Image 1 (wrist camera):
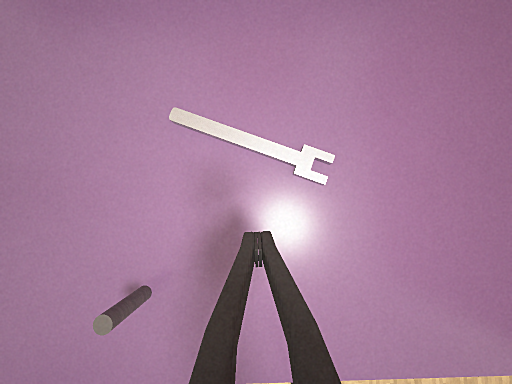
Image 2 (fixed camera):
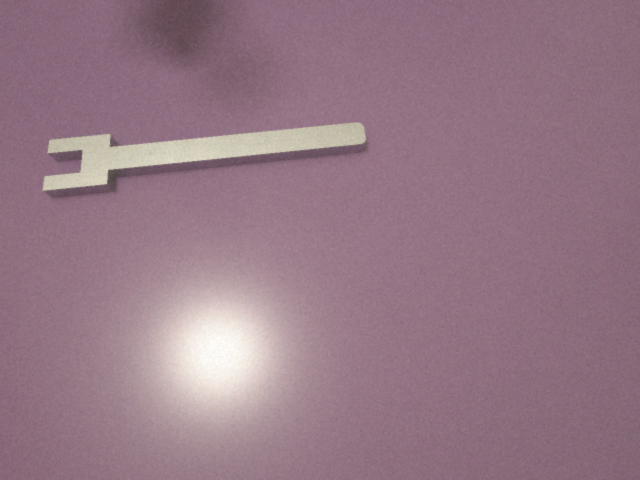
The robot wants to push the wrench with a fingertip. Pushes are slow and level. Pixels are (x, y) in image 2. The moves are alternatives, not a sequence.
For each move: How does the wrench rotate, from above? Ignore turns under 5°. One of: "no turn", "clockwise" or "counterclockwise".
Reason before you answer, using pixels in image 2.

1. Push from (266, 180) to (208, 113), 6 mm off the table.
Center of mass: (195, 154)
Looking along the push, its line passes 34 mm right of the center of mass.
Pushing on the right turns it counterclockwise.
Answer: counterclockwise

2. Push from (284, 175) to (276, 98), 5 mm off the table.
Center of mass: (195, 154)
Looking along the push, its line passes 77 mm right of the center of mass.
Pushing on the right turns it counterclockwise.
Answer: counterclockwise

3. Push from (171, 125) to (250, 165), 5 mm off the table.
Center of mass: (195, 154)
Looking along the push, its line passes 15 mm left of the center of mass.
Pushing on the left turns it clockwise.
Answer: clockwise

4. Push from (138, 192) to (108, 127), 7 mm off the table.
Center of mass: (195, 154)
Looking along the push, its line passes 57 mm left of the center of mass.
Pushing on the left turns it clockwise.
Answer: clockwise

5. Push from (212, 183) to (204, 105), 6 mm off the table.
Center of mass: (195, 154)
Looking along the push, its line passes 12 mm right of the center of mass.
Pushing on the right turns it counterclockwise.
Answer: counterclockwise
